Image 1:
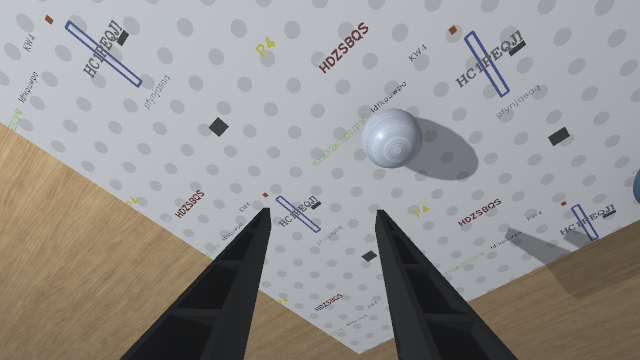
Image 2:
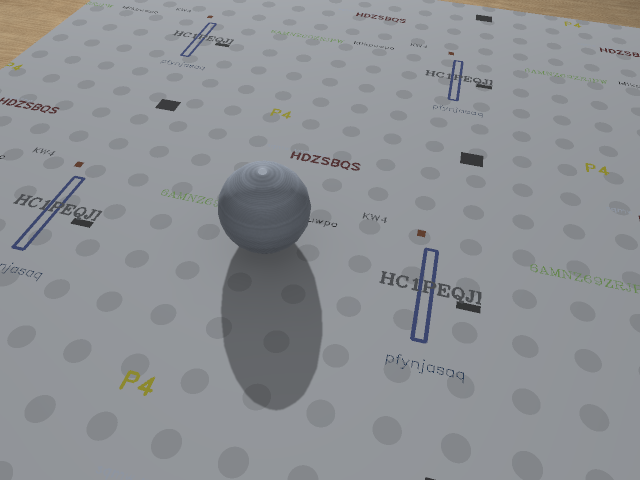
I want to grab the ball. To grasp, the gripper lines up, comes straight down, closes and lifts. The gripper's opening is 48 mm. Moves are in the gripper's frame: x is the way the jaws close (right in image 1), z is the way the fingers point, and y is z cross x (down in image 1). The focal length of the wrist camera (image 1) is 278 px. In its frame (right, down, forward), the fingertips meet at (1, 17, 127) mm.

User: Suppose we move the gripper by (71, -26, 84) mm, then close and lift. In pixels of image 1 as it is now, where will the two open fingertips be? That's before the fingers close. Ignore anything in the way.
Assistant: (394, 111) and (466, 111)

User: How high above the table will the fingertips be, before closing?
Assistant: 29 mm

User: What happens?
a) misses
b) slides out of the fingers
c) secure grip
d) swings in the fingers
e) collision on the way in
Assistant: e

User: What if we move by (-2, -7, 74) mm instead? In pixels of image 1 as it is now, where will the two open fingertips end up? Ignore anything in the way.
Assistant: (285, 141) and (356, 141)

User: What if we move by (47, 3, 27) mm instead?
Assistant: (365, 192) and (453, 194)

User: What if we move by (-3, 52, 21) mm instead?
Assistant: (279, 263) and (357, 264)

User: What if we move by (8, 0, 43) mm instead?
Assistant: (297, 173) and (378, 174)

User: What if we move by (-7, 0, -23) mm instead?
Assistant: (243, 253) and (367, 255)

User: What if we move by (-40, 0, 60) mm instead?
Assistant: (224, 159) and (298, 160)

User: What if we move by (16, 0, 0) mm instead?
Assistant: (306, 217) and (411, 219)

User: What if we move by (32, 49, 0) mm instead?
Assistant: (337, 290) and (425, 292)
